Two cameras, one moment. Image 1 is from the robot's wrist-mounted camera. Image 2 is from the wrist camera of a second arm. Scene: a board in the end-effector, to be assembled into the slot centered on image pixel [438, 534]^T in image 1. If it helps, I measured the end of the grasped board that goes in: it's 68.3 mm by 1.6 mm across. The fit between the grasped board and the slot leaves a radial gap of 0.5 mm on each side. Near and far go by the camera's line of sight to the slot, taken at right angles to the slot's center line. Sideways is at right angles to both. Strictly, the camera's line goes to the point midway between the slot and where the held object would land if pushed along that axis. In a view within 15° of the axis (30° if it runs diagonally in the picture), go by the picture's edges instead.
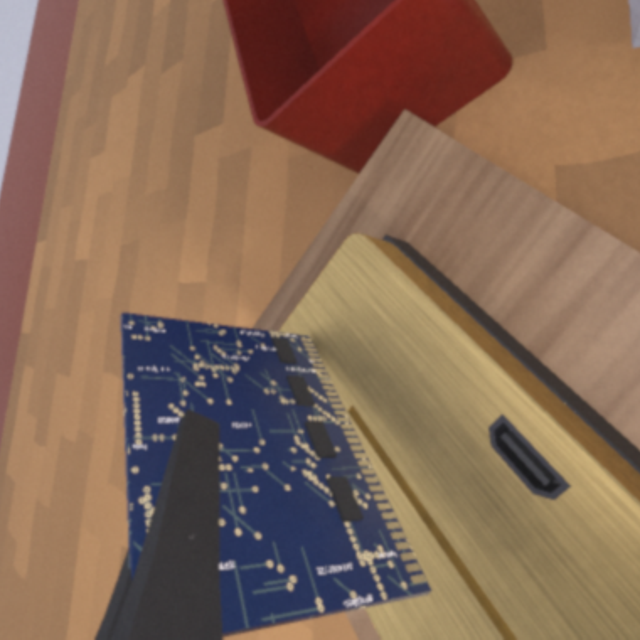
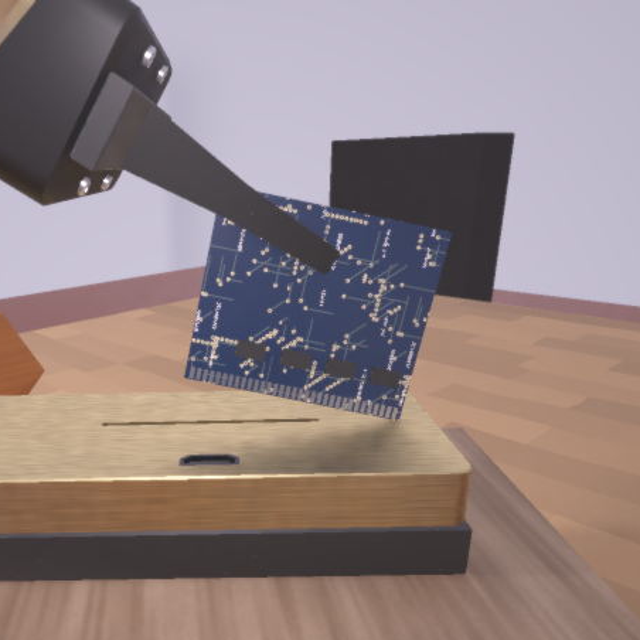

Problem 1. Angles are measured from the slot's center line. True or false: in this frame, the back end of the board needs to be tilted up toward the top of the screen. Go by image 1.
False
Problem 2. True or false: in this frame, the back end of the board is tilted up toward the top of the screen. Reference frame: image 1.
True
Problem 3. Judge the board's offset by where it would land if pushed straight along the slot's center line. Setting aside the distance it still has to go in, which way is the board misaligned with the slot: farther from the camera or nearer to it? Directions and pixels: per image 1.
Farther
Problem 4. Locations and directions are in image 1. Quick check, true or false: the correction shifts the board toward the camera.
True
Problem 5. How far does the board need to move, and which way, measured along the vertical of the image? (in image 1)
24.5 mm toward the bottom
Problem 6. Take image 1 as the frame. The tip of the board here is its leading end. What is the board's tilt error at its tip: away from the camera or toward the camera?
The tip is off by 12° toward the camera.
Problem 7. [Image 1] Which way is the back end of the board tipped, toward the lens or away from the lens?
Away from the lens
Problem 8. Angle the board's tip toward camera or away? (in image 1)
away
